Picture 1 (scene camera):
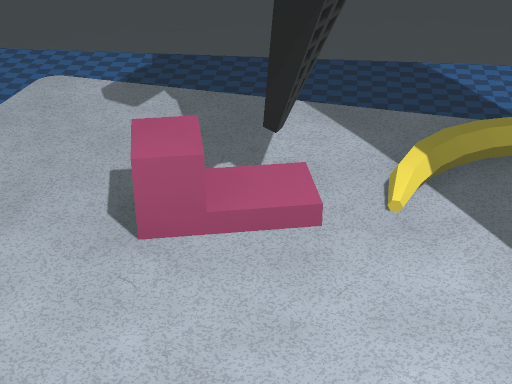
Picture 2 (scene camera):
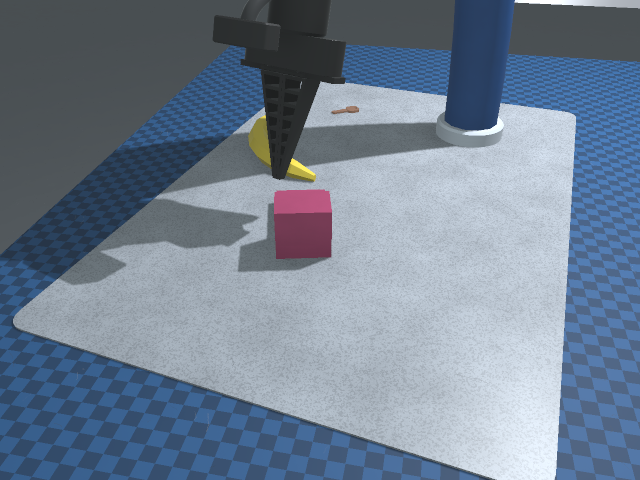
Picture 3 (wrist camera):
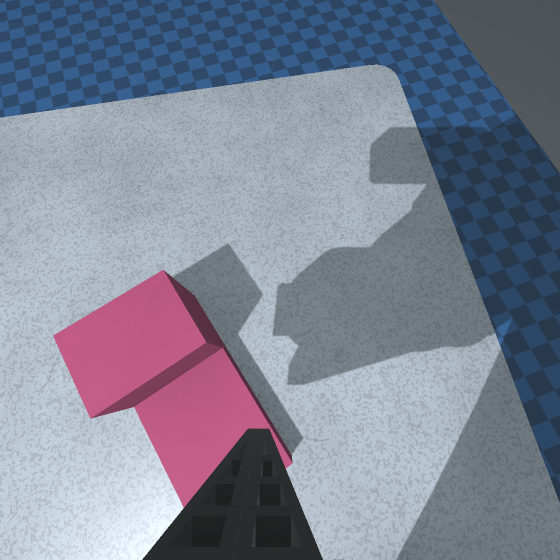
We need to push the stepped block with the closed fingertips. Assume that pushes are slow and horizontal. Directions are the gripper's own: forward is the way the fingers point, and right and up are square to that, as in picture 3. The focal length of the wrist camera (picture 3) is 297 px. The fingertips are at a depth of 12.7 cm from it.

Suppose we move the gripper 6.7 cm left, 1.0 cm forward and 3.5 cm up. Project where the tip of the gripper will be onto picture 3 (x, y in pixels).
(115, 350)

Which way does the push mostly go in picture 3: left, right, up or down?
left

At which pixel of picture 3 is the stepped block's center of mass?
(174, 373)

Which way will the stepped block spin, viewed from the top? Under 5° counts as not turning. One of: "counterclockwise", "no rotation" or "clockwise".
no rotation
